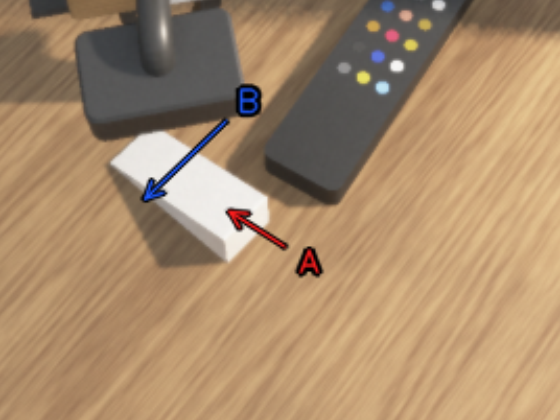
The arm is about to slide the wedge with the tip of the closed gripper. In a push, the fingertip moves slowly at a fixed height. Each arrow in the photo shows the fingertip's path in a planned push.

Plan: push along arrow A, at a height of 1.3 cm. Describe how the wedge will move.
It slides along with almost no turn.
